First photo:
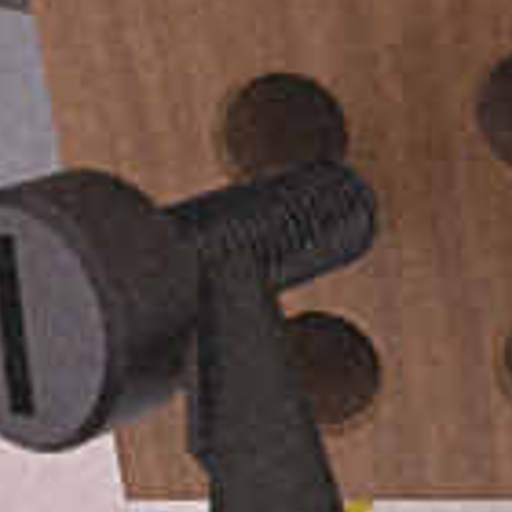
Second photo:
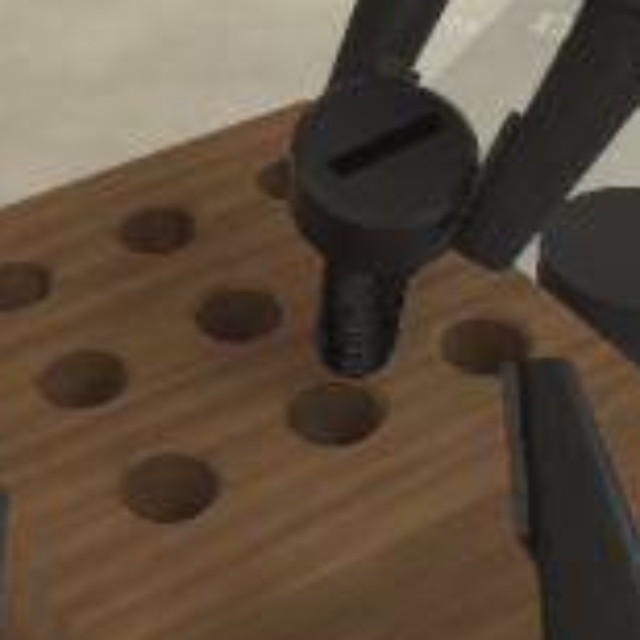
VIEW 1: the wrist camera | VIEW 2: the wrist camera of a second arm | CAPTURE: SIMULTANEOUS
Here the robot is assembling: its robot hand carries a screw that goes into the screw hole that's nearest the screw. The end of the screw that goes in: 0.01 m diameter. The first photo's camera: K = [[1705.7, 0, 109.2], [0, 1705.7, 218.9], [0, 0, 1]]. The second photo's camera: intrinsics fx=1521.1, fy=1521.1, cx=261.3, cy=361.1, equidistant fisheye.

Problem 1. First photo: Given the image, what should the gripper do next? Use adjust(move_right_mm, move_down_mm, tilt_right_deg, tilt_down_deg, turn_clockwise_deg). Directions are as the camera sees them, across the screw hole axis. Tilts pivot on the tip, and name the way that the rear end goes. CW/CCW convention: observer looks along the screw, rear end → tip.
adjust(-5.7, -5.0, 21, 3, 0)
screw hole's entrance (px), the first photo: [282, 137]
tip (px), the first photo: [333, 211]
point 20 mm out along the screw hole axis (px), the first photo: [219, 207]
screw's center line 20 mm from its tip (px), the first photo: [192, 262]
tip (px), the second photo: [353, 343]
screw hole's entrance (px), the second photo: [333, 408]
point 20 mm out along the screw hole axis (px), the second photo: [332, 276]
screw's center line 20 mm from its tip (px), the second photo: [368, 255]
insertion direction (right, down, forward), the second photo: [0.04, 0.76, 0.65]
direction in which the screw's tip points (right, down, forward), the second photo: [-0.03, 0.48, 0.88]
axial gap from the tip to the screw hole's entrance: 4.1 mm
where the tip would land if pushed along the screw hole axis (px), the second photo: [353, 369]
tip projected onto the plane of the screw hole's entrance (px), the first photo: [343, 197]
